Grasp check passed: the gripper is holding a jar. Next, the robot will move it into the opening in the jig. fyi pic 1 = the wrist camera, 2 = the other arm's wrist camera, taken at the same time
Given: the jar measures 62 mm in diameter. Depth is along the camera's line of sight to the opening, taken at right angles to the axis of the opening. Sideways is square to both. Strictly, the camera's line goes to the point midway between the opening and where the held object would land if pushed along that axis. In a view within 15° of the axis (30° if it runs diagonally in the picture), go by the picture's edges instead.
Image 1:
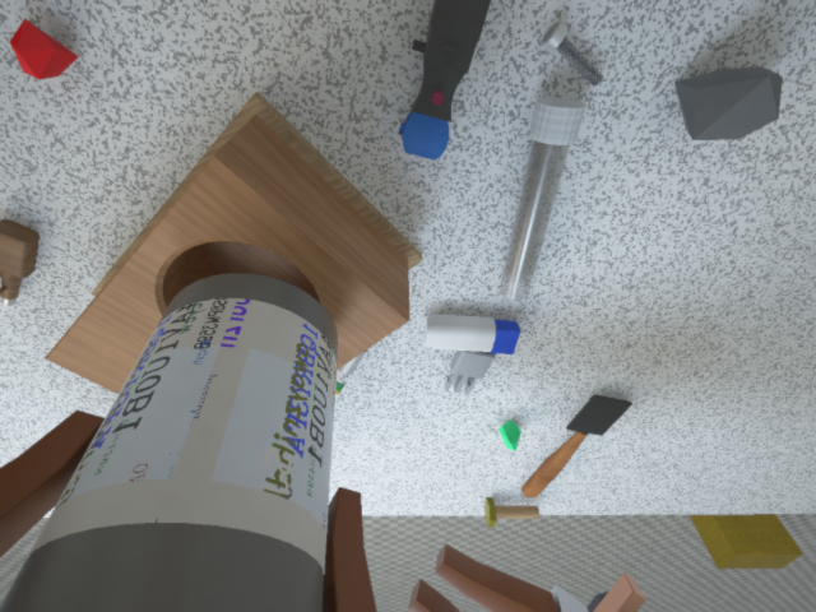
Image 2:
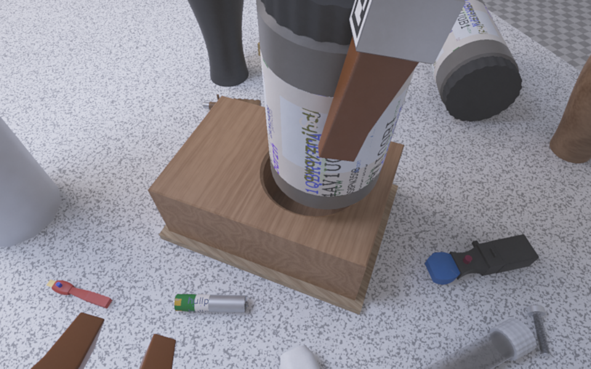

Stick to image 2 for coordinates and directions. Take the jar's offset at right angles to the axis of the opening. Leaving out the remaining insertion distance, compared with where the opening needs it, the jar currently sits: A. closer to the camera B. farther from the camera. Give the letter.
A
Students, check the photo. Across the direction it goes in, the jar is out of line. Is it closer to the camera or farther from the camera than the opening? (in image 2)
Closer
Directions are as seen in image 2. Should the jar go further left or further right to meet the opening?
left
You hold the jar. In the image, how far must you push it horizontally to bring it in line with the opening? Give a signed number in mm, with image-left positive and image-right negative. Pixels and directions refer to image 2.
+6.0 mm
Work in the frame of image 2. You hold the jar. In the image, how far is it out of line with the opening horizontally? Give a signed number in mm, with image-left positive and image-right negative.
-6.0 mm
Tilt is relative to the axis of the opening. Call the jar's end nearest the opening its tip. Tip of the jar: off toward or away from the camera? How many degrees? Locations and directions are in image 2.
Away, 4°
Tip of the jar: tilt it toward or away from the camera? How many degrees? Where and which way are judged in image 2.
Toward, 4°
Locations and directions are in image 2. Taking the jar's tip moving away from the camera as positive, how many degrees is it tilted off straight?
4°
